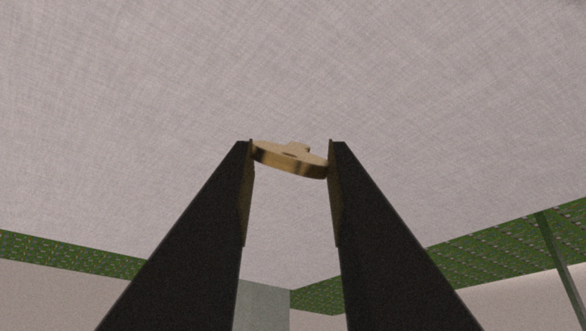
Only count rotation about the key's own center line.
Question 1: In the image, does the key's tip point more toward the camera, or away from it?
Away

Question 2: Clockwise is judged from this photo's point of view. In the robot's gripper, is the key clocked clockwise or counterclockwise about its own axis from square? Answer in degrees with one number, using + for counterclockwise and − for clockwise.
-16

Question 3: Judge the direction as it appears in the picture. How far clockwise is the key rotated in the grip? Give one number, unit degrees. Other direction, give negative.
16

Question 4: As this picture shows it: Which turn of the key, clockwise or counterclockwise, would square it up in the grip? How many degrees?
16 degrees counterclockwise
